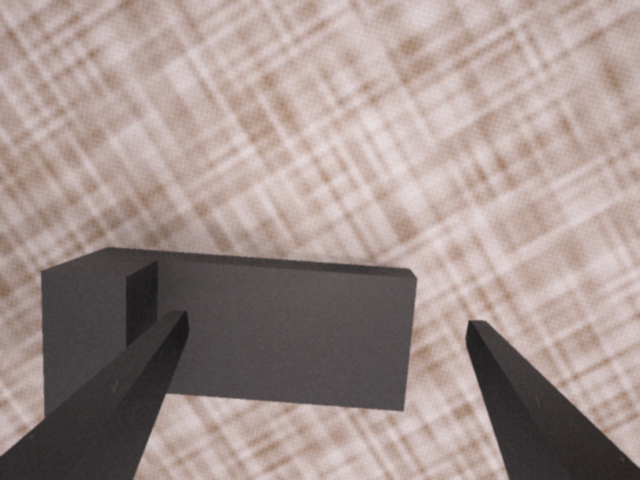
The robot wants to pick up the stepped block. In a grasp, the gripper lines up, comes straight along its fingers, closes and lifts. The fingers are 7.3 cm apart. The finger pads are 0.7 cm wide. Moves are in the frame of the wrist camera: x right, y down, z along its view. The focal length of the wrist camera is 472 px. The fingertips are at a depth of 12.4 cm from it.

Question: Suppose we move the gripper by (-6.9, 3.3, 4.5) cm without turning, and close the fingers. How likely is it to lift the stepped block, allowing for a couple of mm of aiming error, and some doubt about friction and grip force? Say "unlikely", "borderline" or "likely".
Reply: borderline
